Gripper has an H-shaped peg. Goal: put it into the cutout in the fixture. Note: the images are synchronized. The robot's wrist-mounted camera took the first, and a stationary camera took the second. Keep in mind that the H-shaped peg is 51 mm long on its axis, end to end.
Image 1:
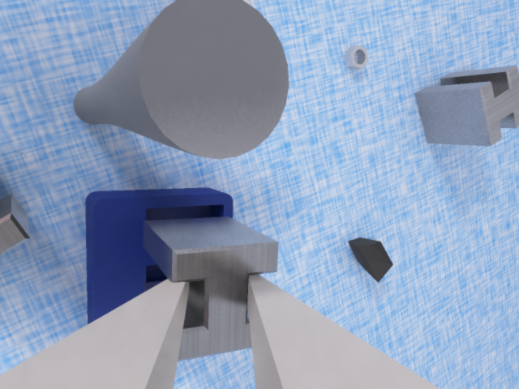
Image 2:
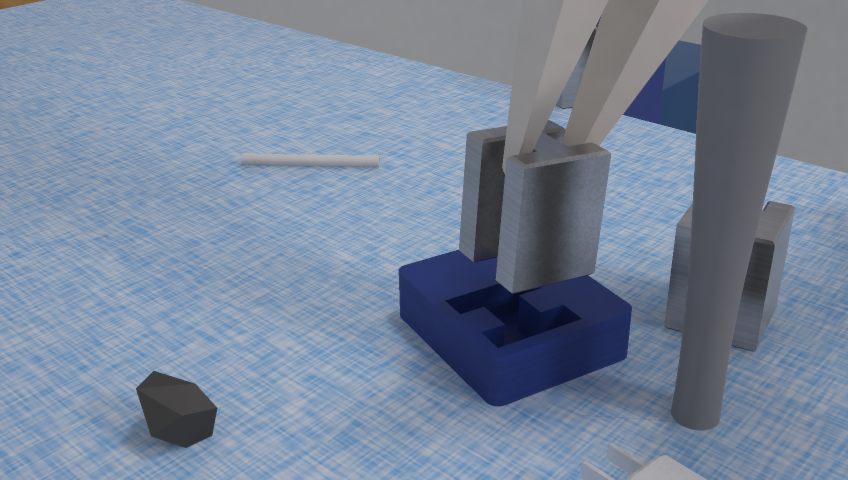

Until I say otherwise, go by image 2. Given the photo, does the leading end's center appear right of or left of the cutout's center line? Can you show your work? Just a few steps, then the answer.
Leading end at (525, 263), cutout at (512, 309)
Gap along the axis ≈ 18.3 mm
Pushed straight in, it lands at (523, 303)
Its miss has a component of 11.1 px right
Scale that way ≈ 2.52 px/mm
Offset = 11.1 / 2.52 = 4.4 mm
Answer: right
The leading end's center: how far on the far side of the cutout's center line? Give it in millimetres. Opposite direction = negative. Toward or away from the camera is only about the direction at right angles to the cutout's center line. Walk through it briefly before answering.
Image 2: leading end at (525, 263), cutout at (512, 309)
Image 1: leading end at (186, 260), cutout at (186, 246)
Let g be the gap along the axis, d the offset away from image 2's camera, and s the offset to the right in image 2
s ≈ 4.4 mm
In image 2 it looks 18.0 mm out along the axis: 0.85 g + 0.53 d = 18.0
In image 1 it looks 4.9 mm across the axis (down is positive): 1.0 d + 0.05 s = 4.9
Solving: g = 18.3 mm, d = 4.7 mm
Answer: +4.7
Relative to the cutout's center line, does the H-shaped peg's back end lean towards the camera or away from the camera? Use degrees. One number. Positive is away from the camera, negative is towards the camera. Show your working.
If it were straight, the H-shaped peg would be seen about 61° from end-on
It's seen about 63° from end-on
Its back end leans 63 - 61 = 2° away from the camera, so its leading end points towards the camera
Answer: +2
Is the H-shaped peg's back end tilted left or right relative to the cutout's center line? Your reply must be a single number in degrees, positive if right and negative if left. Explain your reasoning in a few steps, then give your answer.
Leading end at (525, 263)
50 mm back along its center line: (537, 143)
If it were straight, that would be at (529, 145)
The difference has a component of 7.8 px right
At about 2.74 px/mm, that's 7.8 / 2.74 = 2.8 mm
Its back end leans asin(2.8 / 50) = 3° that way, so its leading end points left
Answer: +3
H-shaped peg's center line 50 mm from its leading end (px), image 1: (226, 300)
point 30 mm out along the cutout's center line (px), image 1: (209, 263)
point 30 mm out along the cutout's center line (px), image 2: (514, 242)
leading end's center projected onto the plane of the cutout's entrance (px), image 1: (173, 249)
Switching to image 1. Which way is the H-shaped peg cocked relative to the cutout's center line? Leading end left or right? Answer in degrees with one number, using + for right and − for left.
+4
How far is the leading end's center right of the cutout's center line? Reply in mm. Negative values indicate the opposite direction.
-6.4
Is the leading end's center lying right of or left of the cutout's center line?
left
